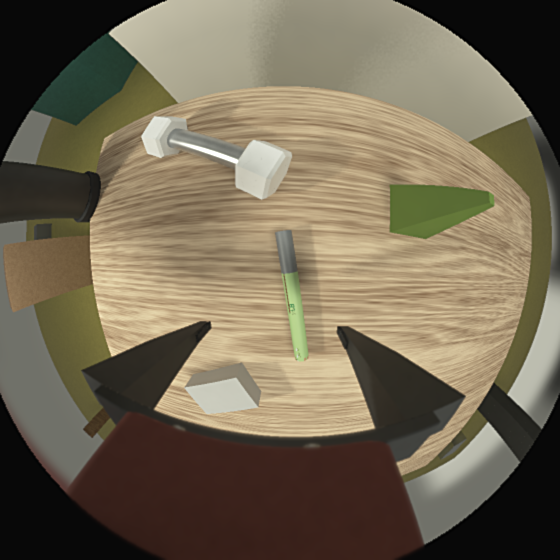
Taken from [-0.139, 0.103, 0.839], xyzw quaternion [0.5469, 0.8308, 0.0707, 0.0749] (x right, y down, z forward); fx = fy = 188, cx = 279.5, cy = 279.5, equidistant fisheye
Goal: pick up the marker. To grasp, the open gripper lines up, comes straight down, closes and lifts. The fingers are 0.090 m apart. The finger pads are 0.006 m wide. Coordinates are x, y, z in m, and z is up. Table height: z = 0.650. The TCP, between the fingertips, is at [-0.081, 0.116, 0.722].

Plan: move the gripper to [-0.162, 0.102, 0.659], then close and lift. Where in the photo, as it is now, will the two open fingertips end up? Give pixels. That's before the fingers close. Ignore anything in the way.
[249, 220] and [342, 222]

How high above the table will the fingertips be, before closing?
0.009 m

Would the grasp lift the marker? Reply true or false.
false
